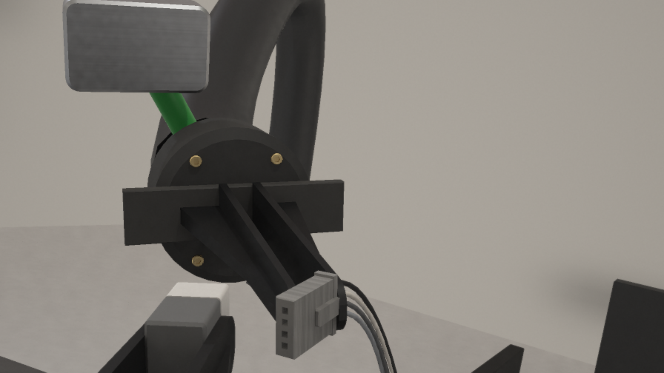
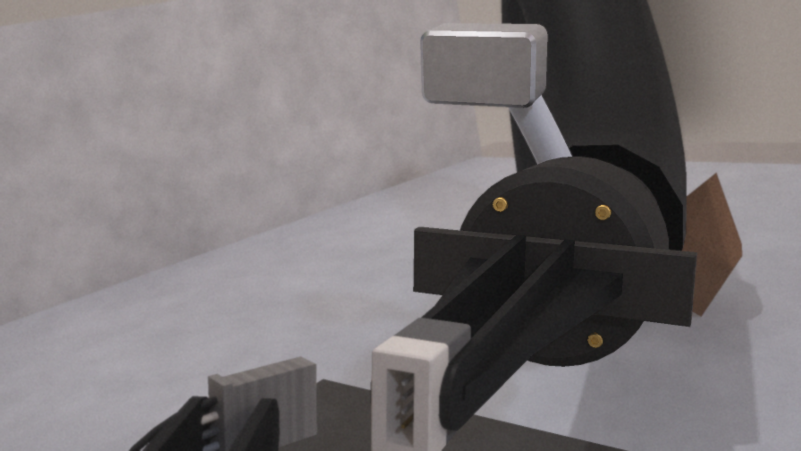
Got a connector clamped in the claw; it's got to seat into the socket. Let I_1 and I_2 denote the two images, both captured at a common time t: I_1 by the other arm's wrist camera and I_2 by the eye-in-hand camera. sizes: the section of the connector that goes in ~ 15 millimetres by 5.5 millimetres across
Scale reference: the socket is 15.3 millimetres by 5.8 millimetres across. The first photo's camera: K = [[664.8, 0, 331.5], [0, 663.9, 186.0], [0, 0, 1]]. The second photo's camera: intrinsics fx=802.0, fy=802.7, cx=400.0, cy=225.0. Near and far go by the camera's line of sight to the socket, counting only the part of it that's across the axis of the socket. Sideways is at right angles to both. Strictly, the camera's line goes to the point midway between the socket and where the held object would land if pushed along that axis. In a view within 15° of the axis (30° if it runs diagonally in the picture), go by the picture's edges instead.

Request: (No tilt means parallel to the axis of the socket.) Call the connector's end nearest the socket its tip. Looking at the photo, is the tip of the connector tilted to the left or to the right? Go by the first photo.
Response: To the left.
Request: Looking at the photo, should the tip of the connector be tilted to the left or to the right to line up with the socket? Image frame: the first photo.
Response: To the right.
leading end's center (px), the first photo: x=284, y=328
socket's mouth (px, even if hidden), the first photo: x=203, y=326
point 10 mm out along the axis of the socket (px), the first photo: x=212, y=310
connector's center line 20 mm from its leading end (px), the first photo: x=325, y=302
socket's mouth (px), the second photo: x=400, y=408
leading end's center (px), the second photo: x=309, y=394
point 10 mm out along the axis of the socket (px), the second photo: x=378, y=428
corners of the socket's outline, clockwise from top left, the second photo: x=386, y=368, x=414, y=373, x=413, y=447, x=386, y=442
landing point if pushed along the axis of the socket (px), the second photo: x=313, y=392
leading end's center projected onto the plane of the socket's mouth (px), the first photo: x=284, y=330
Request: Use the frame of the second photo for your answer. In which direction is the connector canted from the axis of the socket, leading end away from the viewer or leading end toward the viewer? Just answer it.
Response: toward
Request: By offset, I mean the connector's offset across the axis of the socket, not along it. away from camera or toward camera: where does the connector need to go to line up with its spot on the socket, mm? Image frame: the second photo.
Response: toward camera, 14.2 mm
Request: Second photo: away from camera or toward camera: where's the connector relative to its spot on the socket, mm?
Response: away from camera, 14.2 mm
